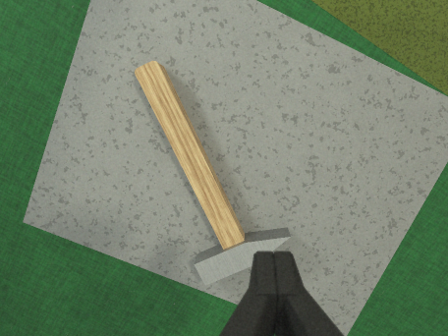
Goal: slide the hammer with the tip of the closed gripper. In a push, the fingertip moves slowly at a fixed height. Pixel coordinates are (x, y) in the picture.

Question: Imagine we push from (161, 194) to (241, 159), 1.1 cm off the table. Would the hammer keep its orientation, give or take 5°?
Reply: No.
